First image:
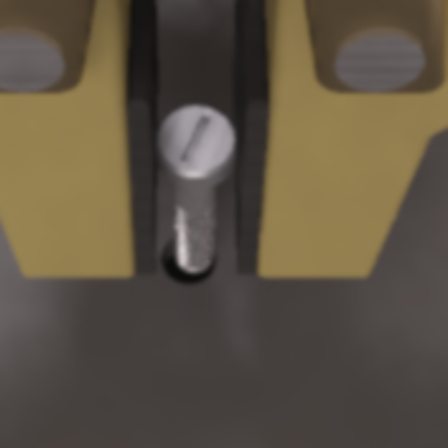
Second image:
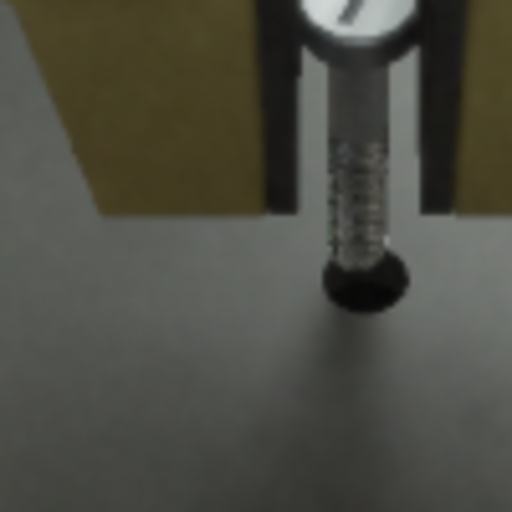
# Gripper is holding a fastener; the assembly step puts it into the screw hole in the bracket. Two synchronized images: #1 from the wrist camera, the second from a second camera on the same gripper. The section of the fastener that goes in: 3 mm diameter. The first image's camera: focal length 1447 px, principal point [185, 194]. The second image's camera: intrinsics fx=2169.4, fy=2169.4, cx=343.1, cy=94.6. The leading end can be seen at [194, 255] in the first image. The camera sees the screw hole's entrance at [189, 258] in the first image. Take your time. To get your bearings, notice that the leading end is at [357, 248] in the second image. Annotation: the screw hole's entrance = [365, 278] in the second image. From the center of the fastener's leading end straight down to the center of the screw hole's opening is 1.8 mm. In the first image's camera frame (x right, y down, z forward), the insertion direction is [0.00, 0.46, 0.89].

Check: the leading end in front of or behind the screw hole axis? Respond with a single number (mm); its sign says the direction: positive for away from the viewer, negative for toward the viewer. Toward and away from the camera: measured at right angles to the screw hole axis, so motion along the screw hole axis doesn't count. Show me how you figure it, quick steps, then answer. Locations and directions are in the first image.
The first image: leading end at [194, 255], screw hole at [189, 258]
The second image: leading end at [357, 248], screw hole at [365, 278]
Let g be the gap along the axis, d the offset away from the first image's camera, and s the offset to the right in the first image
s ≈ 0.4 mm
In the first image it looks 0.3 mm out along the axis: 0.42 g + 0.91 d = 0.3
In the second image it looks 1.5 mm out along the axis: 0.6 g - 0.8 d - 0.01 s = 1.5
Solving: g = 1.8 mm, d = -0.5 mm
Final answer: -0.5
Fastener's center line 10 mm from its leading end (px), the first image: [195, 198]
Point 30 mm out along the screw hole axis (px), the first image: [189, 57]
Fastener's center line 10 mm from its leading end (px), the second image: [358, 123]
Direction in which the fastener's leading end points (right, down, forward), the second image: [0.00, 0.66, 0.75]
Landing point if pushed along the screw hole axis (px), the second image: [357, 270]
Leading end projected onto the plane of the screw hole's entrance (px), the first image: [194, 265]
